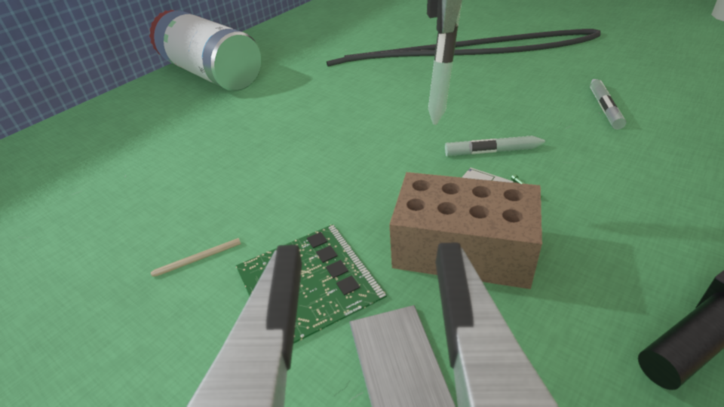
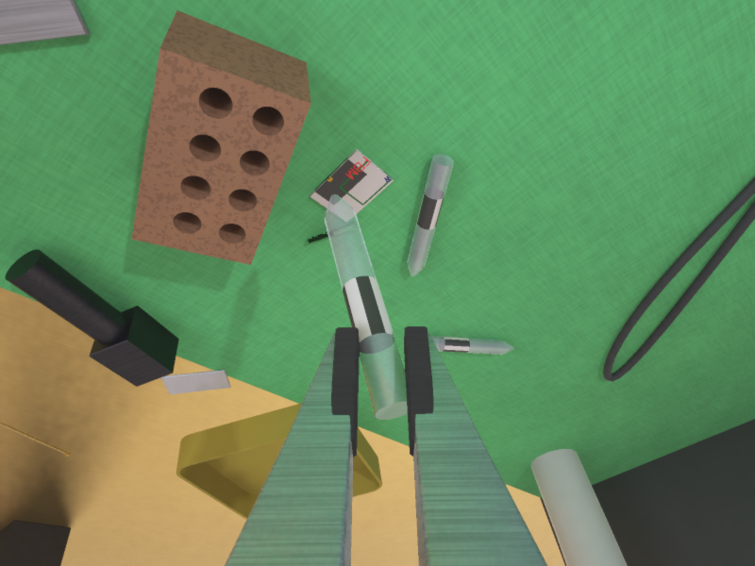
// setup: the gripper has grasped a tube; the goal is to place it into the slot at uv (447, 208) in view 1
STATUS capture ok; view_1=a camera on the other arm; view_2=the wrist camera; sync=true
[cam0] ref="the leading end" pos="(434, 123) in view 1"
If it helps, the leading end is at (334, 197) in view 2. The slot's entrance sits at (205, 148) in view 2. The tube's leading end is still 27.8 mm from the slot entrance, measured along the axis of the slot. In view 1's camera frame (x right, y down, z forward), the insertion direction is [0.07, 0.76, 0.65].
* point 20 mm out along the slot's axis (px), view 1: (448, 179)
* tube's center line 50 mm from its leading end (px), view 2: (371, 327)
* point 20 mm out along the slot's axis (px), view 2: (198, 181)
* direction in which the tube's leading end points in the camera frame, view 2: [-0.25, -0.78, 0.57]
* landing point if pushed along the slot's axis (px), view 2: (328, 152)
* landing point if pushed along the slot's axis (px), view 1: (433, 162)
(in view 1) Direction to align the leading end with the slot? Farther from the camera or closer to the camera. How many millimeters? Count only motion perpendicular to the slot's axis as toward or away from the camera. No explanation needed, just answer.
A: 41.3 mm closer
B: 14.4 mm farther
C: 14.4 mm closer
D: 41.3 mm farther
A
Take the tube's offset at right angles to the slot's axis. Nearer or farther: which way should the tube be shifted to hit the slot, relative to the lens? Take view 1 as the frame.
Nearer
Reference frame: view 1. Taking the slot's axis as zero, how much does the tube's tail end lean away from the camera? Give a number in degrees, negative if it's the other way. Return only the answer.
8
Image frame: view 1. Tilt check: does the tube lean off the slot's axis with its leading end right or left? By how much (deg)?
left, 6 degrees
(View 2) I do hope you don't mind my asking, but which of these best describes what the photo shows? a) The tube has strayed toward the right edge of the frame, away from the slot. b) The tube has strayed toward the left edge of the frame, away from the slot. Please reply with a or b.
a
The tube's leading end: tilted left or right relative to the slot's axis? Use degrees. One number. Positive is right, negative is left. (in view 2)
-7
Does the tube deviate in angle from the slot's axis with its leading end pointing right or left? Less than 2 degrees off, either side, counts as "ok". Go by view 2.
left
